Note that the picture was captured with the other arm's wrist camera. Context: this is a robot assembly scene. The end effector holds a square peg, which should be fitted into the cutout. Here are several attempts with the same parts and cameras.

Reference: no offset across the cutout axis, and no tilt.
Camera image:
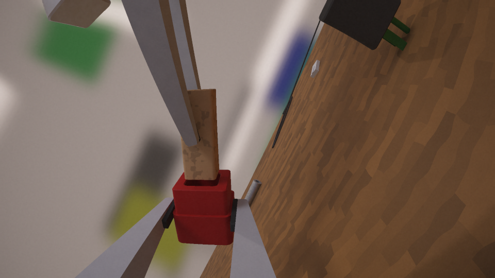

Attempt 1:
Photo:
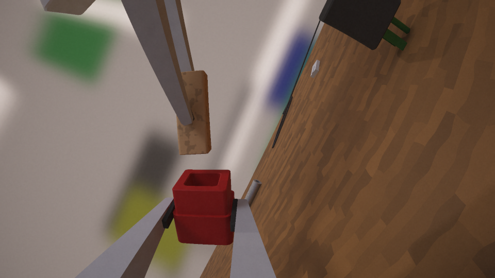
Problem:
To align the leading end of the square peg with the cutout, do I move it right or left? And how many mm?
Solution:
2.4 mm right

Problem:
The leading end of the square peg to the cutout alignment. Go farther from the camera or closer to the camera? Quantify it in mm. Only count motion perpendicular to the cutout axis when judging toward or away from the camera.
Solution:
9.6 mm closer

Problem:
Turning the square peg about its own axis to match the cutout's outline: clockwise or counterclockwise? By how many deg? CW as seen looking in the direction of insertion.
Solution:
3° clockwise

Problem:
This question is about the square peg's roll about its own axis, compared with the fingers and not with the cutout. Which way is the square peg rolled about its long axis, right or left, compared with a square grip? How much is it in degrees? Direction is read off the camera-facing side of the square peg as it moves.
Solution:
0°

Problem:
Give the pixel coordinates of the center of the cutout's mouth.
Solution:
(203, 178)

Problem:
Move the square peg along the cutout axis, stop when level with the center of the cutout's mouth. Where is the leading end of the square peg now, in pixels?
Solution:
(197, 171)

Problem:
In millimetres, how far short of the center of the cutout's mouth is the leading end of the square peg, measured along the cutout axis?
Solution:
10.7 mm

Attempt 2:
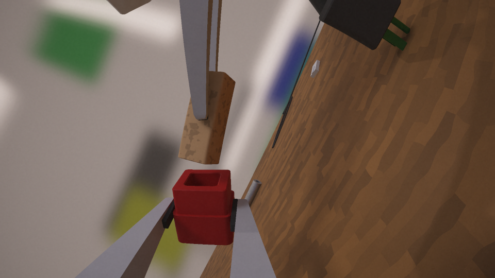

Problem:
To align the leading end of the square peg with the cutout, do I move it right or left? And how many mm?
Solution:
1.3 mm right

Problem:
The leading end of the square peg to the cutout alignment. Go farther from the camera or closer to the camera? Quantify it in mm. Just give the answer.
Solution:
3.8 mm farther

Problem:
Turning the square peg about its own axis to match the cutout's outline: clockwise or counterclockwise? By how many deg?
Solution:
18° counterclockwise

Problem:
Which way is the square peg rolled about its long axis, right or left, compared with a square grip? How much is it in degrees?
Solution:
18° left

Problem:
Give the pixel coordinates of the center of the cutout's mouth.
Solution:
(203, 178)

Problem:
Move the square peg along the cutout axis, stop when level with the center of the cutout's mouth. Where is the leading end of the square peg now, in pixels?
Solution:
(200, 182)

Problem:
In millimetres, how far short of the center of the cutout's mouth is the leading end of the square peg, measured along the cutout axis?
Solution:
10.5 mm

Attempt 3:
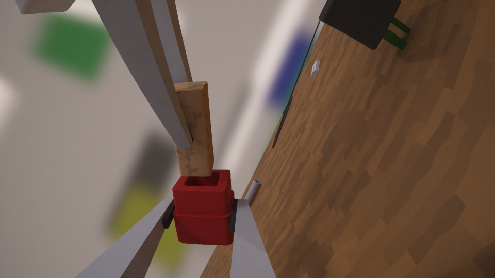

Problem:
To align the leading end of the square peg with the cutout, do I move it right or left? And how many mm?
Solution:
2.0 mm right

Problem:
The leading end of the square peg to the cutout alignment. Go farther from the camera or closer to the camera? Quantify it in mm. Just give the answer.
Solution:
1.2 mm closer

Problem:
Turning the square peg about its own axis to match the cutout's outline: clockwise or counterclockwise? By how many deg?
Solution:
1° clockwise

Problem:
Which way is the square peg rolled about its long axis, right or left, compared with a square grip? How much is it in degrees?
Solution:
0°

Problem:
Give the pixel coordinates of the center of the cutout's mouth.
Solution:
(203, 178)

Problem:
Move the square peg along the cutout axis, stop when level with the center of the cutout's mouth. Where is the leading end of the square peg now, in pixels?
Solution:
(198, 178)

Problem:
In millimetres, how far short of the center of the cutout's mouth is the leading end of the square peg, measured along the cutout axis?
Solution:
5.4 mm

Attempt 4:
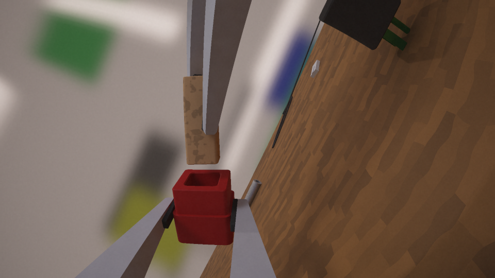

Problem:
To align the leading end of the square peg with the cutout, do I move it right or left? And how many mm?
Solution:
1.2 mm left

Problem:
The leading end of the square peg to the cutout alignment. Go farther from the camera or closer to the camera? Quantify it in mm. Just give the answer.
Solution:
2.7 mm closer

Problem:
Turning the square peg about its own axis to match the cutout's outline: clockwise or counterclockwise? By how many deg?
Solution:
3° clockwise

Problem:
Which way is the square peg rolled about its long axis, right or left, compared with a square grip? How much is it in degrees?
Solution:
23° left

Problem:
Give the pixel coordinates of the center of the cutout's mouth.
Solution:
(203, 178)

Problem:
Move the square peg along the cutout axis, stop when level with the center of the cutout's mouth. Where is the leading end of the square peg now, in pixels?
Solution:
(205, 176)

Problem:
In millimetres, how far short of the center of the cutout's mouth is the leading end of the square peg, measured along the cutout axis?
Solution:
8.0 mm

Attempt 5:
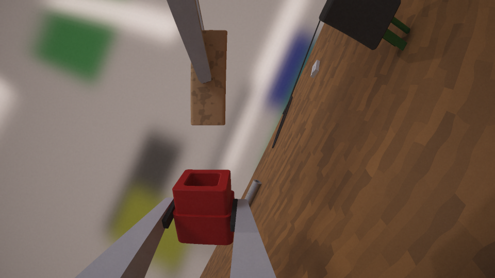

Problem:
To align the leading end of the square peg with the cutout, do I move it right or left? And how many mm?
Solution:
4.4 mm left

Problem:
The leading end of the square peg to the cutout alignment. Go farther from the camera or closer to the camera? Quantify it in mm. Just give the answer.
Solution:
1.0 mm farther

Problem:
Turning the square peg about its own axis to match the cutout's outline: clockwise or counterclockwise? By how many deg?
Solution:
6° clockwise

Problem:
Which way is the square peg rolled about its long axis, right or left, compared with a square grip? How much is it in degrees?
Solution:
0°

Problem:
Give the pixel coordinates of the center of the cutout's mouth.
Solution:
(203, 178)

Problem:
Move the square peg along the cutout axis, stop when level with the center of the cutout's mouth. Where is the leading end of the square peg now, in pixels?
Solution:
(212, 178)

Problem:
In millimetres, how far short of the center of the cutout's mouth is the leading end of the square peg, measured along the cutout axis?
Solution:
27.2 mm
